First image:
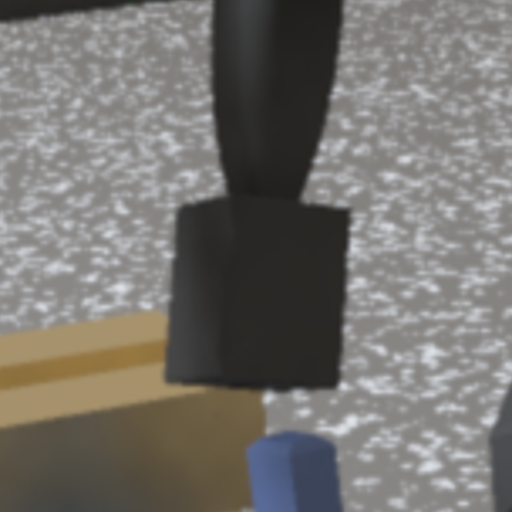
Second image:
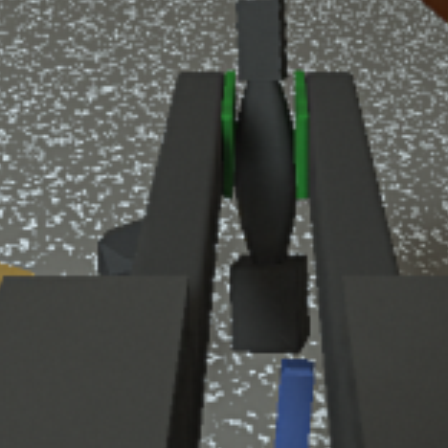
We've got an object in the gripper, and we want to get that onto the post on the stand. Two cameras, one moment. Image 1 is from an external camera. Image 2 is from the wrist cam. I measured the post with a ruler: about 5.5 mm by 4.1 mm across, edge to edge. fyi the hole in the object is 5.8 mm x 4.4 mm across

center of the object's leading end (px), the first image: x=250, y=386
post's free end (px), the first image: x=289, y=436
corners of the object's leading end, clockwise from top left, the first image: x=160, y=384, x=217, y=379, x=343, y=389, x=282, y=393
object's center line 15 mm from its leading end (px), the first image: x=265, y=187
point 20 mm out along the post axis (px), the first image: x=257, y=168
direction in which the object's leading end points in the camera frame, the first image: [-0.05, 0.98, -0.18]
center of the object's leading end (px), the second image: x=271, y=343
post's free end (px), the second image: x=298, y=363
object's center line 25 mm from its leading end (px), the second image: x=266, y=191
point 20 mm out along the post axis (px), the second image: x=307, y=255
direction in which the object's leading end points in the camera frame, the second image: [0.03, 1.00, -0.06]
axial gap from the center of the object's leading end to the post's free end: 3.3 mm
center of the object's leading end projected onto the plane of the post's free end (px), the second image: x=270, y=361
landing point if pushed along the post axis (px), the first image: x=256, y=430
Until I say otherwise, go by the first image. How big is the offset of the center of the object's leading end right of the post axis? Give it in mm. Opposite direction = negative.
-2.4
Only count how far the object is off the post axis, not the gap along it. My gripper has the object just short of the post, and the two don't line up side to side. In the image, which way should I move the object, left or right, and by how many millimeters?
Right, 2.4 mm
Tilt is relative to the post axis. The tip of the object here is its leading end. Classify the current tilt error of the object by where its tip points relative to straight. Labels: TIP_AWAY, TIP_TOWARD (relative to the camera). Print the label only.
TIP_TOWARD
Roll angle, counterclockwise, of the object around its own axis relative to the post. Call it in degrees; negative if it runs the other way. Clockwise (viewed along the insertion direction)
-11.0
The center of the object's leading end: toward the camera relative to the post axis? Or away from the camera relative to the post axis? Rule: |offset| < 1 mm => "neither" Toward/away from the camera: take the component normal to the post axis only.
away
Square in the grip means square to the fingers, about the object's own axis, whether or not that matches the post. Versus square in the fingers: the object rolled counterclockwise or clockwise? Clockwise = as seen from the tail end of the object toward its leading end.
clockwise
